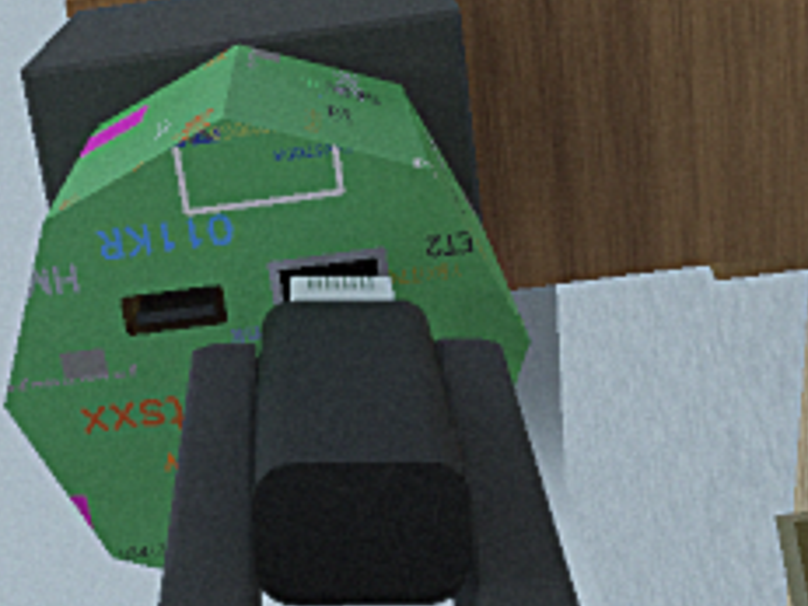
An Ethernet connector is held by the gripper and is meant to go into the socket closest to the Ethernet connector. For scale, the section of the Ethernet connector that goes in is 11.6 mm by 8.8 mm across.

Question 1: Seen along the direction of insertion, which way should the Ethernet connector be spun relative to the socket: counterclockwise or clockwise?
It should be spun counterclockwise.

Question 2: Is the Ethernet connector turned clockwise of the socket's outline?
Yes.

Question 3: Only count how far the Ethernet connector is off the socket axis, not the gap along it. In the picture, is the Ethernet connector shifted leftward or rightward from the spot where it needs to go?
It's shifted rightward.

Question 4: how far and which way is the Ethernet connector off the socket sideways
0.9 mm right
